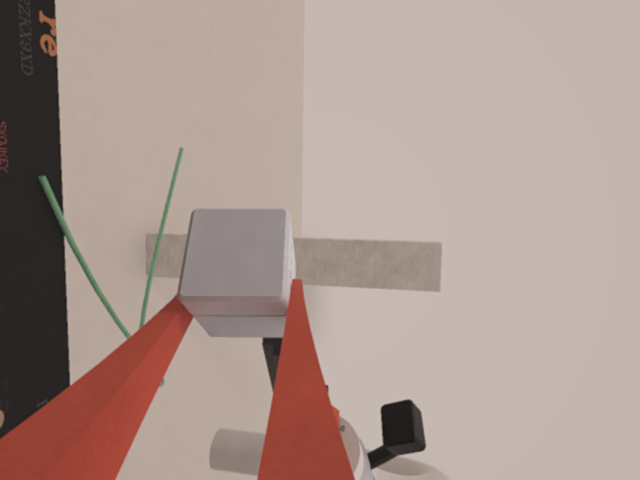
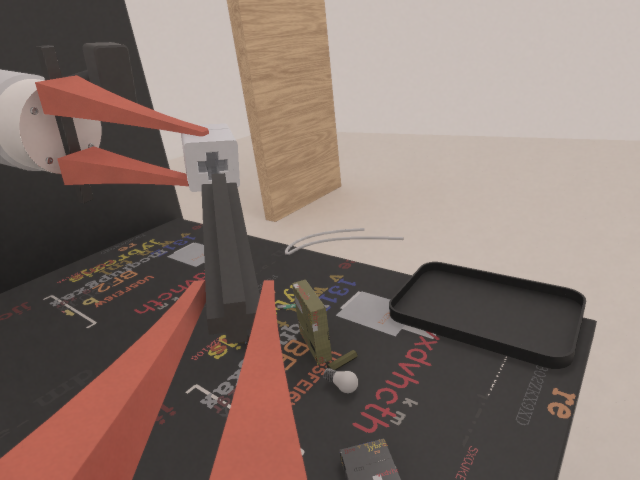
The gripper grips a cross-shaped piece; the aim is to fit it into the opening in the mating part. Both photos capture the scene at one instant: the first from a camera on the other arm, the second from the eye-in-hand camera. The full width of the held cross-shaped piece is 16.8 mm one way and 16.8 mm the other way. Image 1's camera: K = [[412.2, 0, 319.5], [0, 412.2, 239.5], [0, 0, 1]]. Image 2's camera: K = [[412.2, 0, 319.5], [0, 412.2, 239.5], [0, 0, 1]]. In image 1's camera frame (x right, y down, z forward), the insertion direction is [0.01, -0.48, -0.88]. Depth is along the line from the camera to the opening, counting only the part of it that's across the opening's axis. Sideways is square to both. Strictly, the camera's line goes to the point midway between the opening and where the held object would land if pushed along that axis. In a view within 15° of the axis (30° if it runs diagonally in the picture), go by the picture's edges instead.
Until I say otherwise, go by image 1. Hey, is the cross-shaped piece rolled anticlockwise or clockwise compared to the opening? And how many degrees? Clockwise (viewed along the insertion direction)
0°

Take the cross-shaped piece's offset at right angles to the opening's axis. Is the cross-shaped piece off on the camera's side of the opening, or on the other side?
the camera's side

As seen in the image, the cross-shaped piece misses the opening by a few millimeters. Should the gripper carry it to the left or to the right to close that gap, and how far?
To the left, 5.0 mm

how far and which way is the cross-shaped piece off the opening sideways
5.0 mm right
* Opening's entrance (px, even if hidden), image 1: (253, 296)
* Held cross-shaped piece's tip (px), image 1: (280, 337)
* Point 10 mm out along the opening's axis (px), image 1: (256, 305)
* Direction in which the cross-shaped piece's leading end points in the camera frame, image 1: [0.04, -0.55, -0.83]
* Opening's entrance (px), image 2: (213, 166)
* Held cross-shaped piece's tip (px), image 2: (219, 189)
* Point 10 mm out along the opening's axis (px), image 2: (215, 172)
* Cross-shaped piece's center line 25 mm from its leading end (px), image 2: (222, 213)
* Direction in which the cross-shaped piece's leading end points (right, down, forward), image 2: [-0.25, -0.54, 0.81]
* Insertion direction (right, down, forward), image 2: [-0.33, -0.50, 0.80]
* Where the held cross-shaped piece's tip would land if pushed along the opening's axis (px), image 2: (208, 156)
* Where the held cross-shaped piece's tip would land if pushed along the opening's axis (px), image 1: (270, 302)

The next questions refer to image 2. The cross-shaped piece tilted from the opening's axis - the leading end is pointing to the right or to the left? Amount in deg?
5° right

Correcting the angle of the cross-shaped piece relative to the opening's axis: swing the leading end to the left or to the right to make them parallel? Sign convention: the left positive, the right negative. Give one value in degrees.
+5
